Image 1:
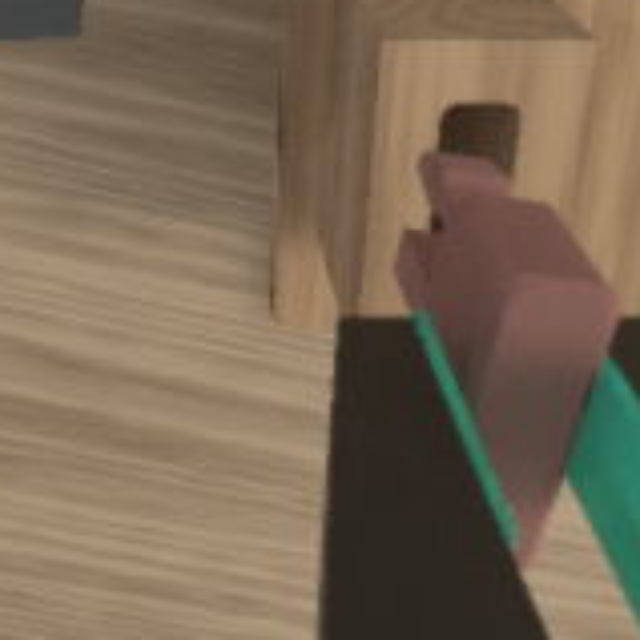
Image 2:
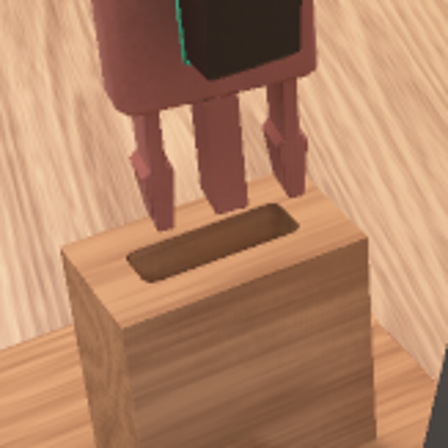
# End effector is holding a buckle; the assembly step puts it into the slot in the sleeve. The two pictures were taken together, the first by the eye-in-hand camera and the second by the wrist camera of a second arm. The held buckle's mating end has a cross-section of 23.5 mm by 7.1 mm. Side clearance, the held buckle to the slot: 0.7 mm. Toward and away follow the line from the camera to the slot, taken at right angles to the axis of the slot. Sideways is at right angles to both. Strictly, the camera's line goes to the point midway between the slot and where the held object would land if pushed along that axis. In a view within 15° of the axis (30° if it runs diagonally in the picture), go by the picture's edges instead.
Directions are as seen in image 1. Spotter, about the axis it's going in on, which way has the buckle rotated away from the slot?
Clockwise

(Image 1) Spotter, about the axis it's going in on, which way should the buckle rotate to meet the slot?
Counterclockwise

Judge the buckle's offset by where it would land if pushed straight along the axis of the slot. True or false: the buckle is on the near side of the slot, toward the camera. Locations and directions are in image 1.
True

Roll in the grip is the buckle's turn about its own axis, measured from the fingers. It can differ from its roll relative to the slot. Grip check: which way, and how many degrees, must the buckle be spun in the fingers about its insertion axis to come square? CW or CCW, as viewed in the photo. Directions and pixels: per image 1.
CCW 8°

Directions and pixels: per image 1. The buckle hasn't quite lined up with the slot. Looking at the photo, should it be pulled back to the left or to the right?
It should be pulled back to the right.
